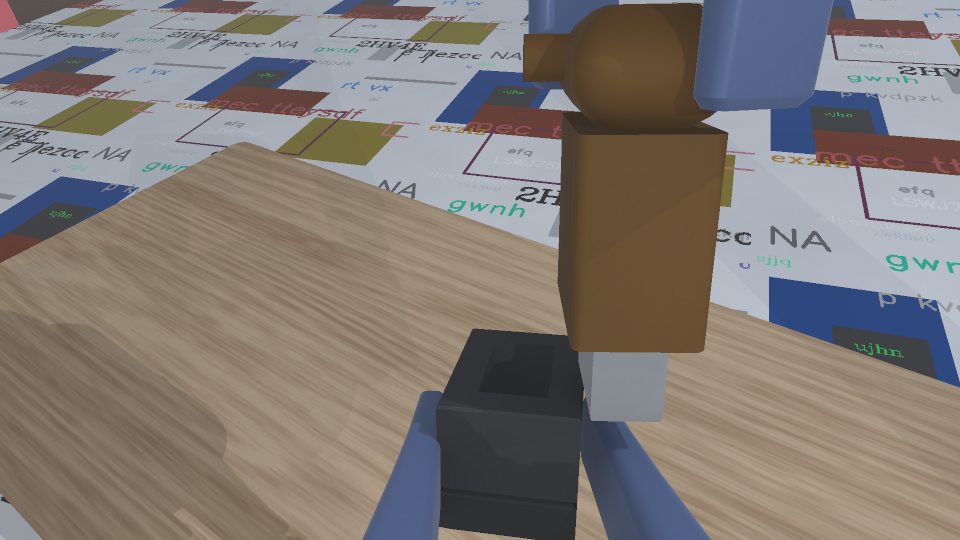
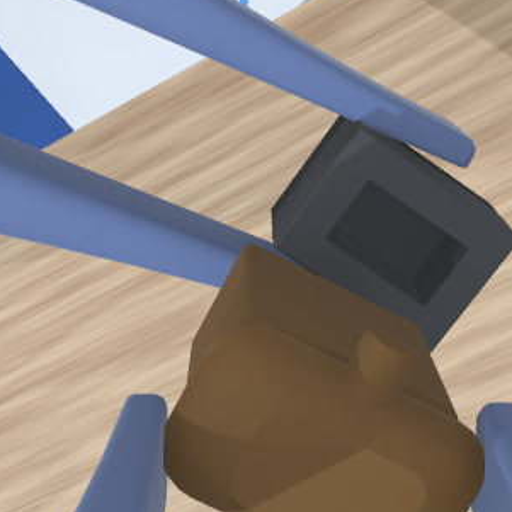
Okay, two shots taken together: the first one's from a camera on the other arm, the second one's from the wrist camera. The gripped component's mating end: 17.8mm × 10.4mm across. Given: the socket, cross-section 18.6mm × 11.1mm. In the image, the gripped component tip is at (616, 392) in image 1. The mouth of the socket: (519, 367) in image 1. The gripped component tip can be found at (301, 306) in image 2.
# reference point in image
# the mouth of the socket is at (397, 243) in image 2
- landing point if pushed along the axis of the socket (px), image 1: (616, 393)
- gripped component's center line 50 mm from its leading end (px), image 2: (324, 460)
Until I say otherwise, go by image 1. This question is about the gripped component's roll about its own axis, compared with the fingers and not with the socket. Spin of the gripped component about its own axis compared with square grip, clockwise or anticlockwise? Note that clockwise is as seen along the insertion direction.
clockwise
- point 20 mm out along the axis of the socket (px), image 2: (416, 286)
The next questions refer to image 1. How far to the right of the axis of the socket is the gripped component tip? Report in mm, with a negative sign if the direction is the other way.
16.0
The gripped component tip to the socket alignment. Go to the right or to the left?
left
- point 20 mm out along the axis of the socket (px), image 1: (521, 256)
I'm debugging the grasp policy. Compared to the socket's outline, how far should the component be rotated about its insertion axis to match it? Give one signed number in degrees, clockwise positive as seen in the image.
8°
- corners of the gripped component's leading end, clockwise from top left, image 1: (579, 366), (638, 367), (659, 422), (591, 421)
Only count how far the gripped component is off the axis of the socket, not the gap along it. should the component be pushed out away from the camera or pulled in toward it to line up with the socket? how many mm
pushed out away from the camera, 6.4 mm
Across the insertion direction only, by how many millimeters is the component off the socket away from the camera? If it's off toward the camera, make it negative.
-6.4 mm
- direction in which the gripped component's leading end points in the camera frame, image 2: [-0.02, -0.24, 0.97]
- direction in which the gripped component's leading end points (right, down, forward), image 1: [0.01, 0.94, 0.33]
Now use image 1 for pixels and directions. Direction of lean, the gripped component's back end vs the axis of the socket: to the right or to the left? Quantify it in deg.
left, 1°
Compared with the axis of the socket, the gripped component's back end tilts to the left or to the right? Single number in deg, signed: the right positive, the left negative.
-1
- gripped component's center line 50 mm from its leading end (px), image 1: (638, 59)
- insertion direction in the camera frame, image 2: [-0.01, -0.24, 0.97]
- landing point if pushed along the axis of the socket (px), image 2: (301, 306)
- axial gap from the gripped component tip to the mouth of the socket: 0.2 mm
